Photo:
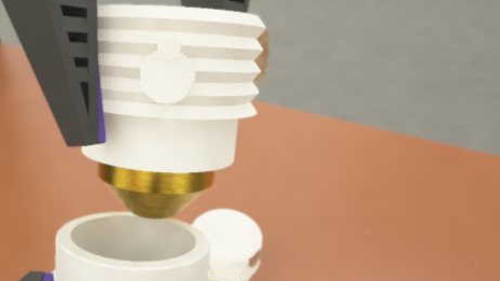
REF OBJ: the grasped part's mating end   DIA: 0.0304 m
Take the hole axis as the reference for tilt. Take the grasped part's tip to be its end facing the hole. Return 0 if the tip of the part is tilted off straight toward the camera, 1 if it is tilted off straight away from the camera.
1
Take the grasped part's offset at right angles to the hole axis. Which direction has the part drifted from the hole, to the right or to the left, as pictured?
It has drifted to the right.
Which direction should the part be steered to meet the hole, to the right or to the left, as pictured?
It should be steered to the left.
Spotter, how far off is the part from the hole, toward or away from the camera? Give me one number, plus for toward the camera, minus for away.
-11.8 mm
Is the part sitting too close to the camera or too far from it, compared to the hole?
Too far
